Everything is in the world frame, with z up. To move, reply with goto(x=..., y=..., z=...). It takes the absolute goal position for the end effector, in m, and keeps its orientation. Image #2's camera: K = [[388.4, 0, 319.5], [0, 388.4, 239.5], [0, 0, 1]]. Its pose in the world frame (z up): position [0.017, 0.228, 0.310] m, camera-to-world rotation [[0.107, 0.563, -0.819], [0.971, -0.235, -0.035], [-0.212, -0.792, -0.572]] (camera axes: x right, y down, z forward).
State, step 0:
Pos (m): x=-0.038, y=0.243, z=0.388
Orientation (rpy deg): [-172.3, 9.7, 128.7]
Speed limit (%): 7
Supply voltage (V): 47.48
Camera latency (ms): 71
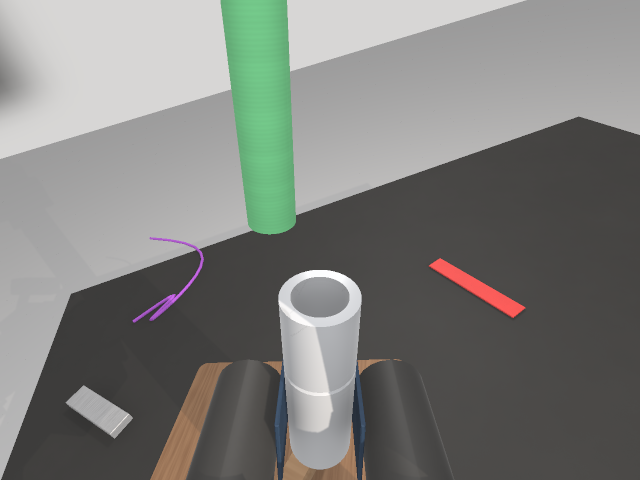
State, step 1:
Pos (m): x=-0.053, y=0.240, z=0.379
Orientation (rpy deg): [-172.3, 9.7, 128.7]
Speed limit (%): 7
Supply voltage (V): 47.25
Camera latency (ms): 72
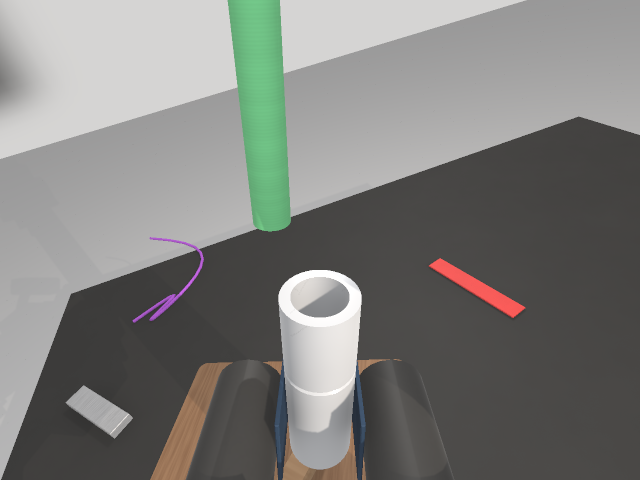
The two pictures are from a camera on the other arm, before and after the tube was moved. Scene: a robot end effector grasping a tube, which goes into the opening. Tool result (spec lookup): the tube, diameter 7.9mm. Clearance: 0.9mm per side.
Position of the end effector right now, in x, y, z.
x=-0.053, y=0.240, z=0.379
